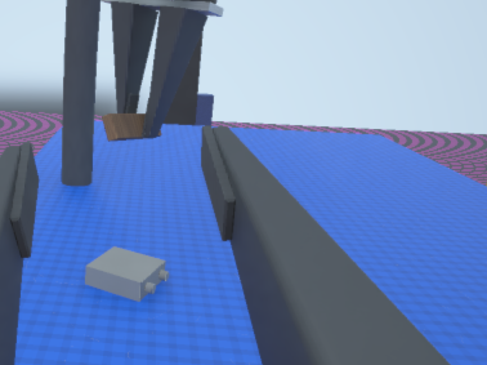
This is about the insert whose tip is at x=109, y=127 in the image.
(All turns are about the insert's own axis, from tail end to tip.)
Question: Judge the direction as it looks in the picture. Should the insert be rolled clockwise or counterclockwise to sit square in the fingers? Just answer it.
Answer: clockwise
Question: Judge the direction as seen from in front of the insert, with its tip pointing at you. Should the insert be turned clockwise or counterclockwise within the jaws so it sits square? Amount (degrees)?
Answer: 29 degrees clockwise
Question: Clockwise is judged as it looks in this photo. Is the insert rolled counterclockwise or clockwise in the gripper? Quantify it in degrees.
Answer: 29 degrees counterclockwise
